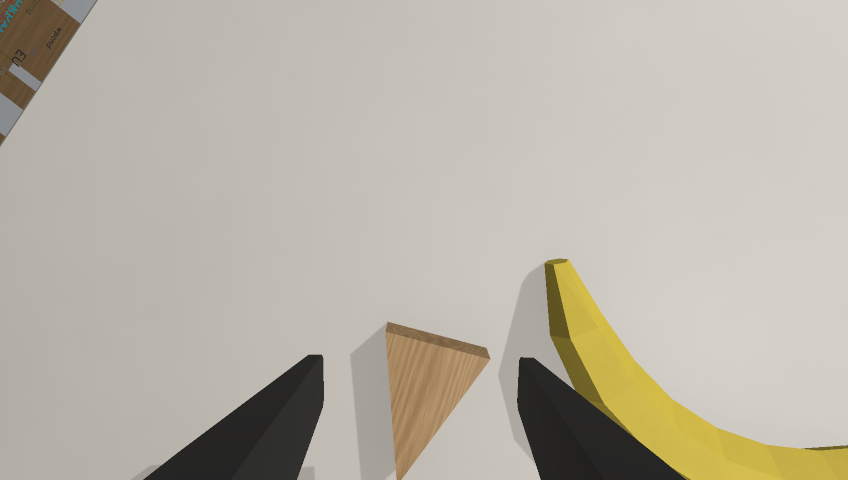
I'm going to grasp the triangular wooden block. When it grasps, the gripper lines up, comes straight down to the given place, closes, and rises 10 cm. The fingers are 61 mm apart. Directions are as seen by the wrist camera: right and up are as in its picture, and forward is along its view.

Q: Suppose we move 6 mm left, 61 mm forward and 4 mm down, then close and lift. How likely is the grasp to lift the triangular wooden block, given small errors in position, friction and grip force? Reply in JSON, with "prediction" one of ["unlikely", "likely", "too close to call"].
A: {"prediction": "unlikely"}
